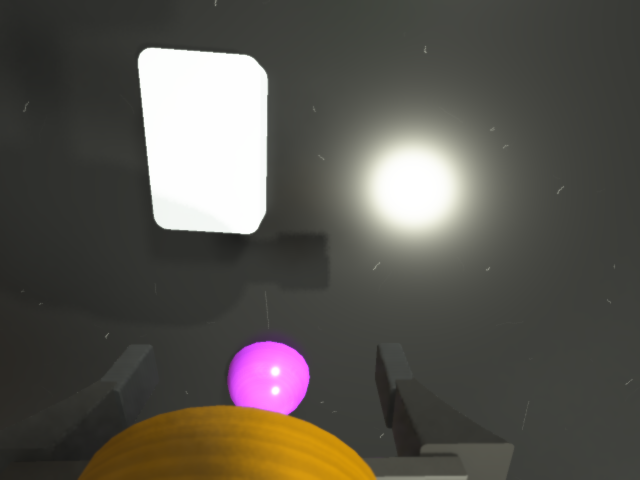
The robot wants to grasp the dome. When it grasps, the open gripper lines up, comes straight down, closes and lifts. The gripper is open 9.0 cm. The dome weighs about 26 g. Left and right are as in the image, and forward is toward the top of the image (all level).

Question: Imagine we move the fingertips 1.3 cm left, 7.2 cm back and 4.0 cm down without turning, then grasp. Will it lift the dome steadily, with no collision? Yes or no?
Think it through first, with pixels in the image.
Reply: Open fingertips: (184, 416) and (335, 414)
Their height above the table: 3.1 cm
Way in: clear.
Between the pads: nothing. They close 0.3 cm short of it.
Answer: No

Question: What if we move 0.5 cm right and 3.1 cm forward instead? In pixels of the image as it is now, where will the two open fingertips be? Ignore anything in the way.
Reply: (157, 295) and (393, 294)

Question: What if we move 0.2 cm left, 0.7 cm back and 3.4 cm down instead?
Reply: (185, 329) and (360, 328)

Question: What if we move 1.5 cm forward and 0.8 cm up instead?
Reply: (140, 343) and (381, 342)
